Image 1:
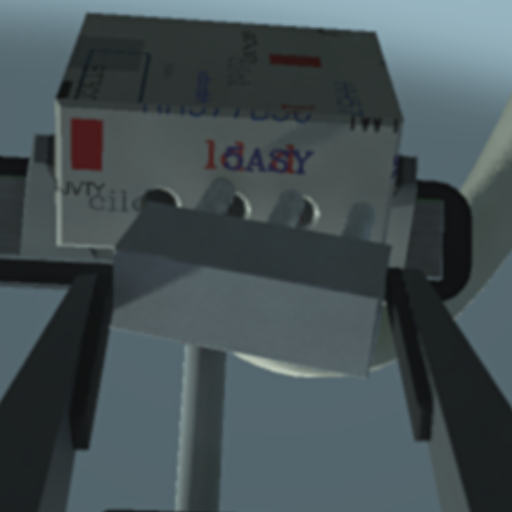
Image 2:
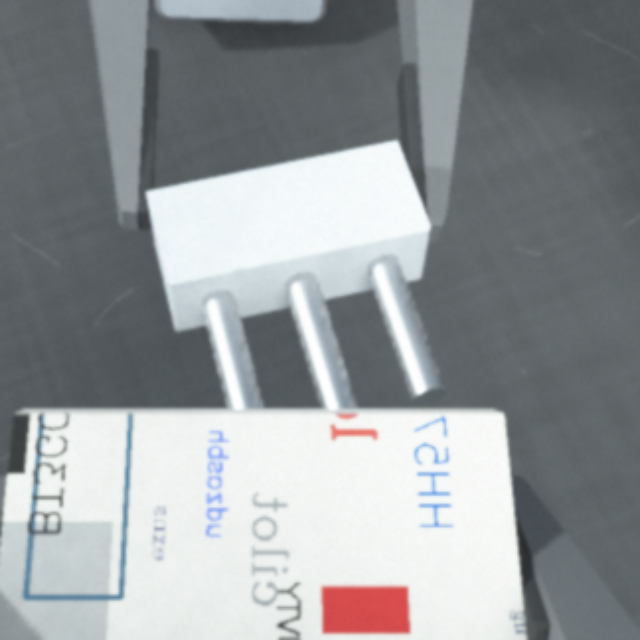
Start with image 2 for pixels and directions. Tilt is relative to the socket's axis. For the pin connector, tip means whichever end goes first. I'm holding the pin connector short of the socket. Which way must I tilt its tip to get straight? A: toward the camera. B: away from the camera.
B
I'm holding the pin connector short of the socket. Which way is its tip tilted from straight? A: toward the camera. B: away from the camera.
A
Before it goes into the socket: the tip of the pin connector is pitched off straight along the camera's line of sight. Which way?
Toward the lens
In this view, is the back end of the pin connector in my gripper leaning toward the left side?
Yes
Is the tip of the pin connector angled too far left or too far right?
Too far right
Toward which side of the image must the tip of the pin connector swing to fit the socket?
Left
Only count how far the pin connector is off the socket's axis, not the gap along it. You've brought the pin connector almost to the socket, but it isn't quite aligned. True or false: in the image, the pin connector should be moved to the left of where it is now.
True
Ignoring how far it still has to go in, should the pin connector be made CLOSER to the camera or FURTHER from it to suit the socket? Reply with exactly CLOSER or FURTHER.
CLOSER
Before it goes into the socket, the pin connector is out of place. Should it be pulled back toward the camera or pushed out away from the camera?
Pulled back
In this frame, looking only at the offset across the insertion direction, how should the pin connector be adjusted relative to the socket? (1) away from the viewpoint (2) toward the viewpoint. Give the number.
2
